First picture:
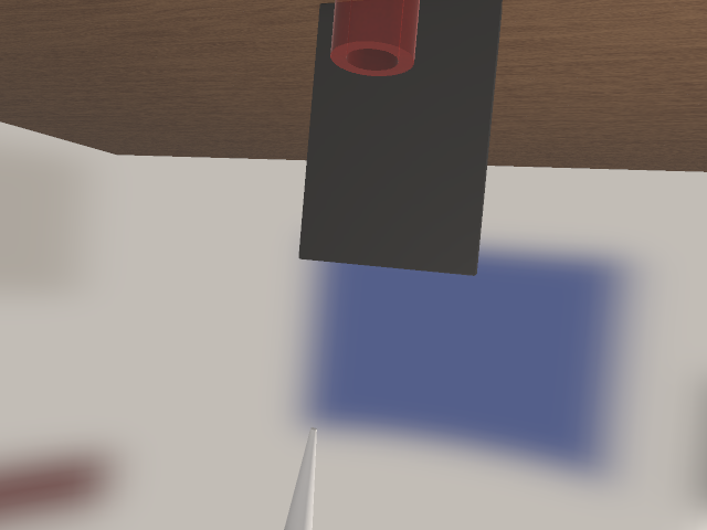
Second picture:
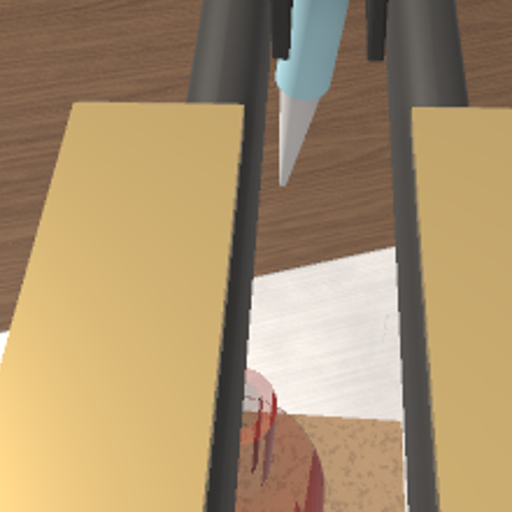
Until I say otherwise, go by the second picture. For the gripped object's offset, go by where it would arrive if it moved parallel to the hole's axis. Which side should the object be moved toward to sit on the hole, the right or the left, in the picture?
left
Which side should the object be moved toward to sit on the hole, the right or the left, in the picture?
left
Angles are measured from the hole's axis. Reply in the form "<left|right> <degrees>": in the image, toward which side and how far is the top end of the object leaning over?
right 3.6
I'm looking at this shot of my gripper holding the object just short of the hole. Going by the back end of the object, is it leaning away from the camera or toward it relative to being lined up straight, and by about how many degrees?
Toward the camera, 2.0°
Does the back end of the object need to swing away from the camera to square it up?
Yes
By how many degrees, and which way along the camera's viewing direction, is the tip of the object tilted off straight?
2.0° away from the camera
